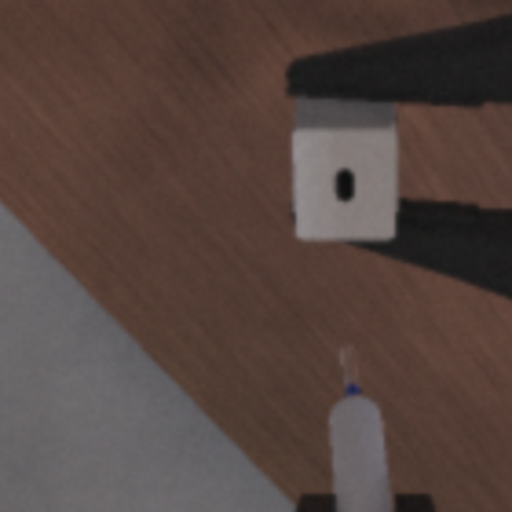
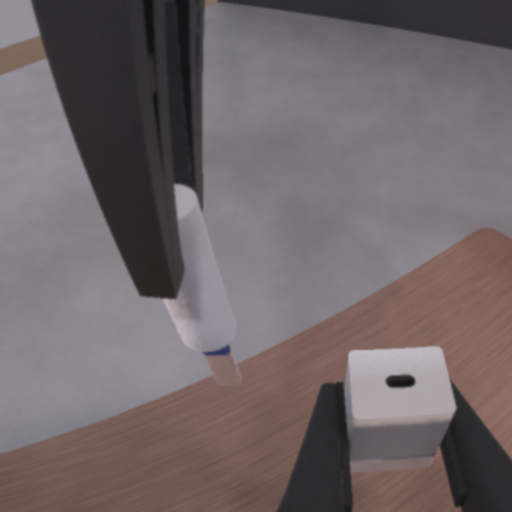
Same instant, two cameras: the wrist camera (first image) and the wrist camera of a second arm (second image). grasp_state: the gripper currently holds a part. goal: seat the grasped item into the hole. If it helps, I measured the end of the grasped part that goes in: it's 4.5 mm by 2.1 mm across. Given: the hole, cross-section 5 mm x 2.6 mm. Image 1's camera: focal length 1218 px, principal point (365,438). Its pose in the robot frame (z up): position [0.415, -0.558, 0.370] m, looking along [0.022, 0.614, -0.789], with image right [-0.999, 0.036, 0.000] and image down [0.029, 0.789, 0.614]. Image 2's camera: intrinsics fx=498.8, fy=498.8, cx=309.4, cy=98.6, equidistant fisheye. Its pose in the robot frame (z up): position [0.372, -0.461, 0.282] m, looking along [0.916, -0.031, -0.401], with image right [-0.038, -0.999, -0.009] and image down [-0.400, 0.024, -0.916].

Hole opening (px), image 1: (345,185)
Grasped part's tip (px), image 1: (348,355)
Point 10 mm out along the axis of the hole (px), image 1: (344,216)
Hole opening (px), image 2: (400,381)
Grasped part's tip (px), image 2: (229,381)
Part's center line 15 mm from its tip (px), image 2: (208,331)
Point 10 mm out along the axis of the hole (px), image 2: (408,347)
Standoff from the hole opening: 0.4 mm
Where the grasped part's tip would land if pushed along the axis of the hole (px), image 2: (229,382)
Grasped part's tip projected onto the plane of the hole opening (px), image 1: (348,353)
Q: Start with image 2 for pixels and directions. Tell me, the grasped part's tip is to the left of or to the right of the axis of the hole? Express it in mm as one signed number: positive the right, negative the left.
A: -29.1
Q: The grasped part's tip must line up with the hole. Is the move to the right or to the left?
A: Right
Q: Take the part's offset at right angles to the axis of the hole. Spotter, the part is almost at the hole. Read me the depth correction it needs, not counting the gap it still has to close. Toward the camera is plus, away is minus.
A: -1.4 mm
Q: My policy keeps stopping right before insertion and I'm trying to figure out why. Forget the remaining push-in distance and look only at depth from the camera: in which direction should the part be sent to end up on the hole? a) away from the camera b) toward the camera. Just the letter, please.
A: a
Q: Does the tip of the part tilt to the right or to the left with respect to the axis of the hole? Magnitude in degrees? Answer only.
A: 6° right
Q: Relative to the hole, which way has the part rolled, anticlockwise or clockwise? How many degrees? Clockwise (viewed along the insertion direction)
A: 1° anticlockwise
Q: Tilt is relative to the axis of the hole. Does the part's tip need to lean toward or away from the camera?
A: It needs to lean toward the camera.
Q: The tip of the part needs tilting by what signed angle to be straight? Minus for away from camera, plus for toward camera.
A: +4°
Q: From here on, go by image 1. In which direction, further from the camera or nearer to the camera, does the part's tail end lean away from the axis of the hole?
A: Further
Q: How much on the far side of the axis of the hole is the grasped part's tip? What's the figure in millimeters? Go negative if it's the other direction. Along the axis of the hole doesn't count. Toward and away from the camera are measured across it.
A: 29.1
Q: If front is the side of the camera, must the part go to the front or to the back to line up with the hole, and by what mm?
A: To the front, 29.1 mm.
